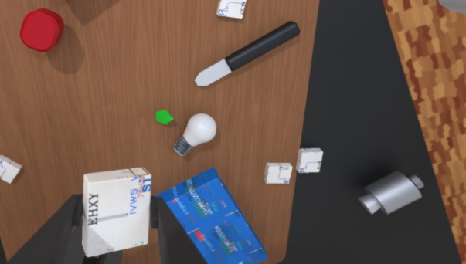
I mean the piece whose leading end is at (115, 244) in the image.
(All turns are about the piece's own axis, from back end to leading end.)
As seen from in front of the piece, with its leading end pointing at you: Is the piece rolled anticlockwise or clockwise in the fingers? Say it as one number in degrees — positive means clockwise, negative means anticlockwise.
21
